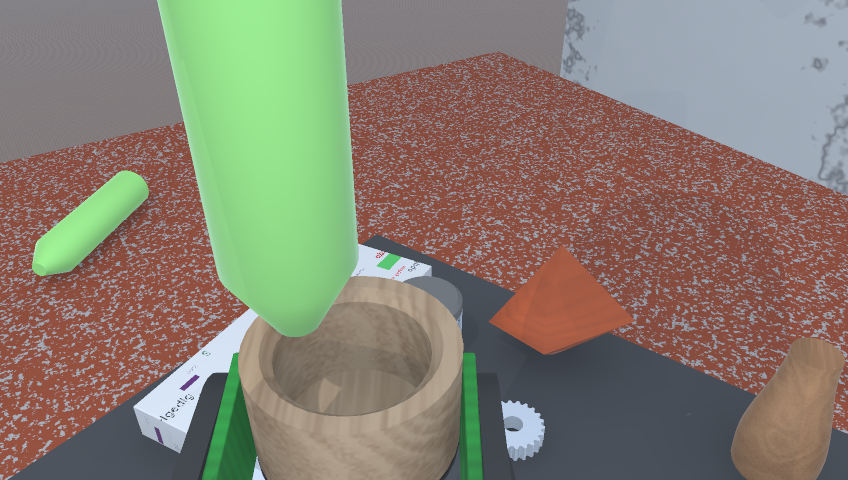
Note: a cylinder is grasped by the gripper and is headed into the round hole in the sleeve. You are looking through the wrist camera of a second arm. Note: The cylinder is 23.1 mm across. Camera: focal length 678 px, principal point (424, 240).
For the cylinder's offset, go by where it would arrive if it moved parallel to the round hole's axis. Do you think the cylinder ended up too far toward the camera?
No
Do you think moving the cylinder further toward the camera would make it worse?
No
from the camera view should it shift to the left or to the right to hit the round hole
to the right
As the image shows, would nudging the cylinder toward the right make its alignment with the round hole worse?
No
